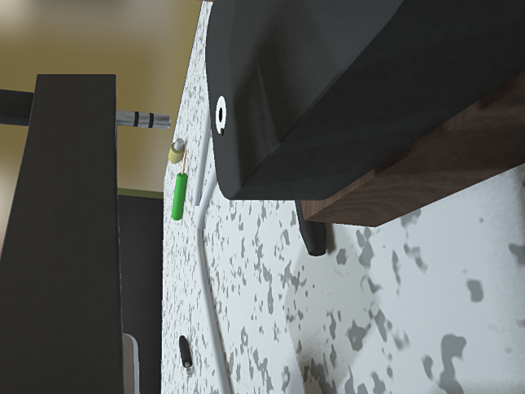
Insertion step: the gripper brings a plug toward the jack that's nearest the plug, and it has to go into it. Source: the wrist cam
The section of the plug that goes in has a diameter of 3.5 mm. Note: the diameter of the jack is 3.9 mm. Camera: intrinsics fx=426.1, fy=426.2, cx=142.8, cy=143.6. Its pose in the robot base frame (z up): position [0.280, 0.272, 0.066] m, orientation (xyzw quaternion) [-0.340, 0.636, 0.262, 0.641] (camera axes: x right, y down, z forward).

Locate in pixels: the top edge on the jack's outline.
[221, 107]
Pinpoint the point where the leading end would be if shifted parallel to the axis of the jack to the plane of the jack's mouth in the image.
[225, 123]
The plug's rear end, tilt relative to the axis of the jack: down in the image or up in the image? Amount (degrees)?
4° up
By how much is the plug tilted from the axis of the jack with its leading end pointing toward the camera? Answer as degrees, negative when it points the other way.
-5
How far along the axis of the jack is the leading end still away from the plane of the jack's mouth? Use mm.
13.5 mm
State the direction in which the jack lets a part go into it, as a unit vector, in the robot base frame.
[0.09, -0.02, -1.00]
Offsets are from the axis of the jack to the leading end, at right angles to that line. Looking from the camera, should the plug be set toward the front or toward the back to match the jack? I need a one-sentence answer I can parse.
It should be set toward the back.
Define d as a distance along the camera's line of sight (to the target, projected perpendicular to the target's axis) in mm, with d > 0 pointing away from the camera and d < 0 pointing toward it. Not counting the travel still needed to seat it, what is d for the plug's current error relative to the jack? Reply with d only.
-4.8
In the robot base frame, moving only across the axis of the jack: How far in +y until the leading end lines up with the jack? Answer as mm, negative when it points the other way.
+2.1
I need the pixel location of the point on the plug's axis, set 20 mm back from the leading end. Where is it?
[84, 114]
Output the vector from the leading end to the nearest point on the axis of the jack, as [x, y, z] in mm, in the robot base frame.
[4.8, 2.1, 0.4]
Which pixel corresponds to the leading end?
[169, 122]
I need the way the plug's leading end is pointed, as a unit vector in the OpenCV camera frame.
[0.98, 0.08, 0.17]
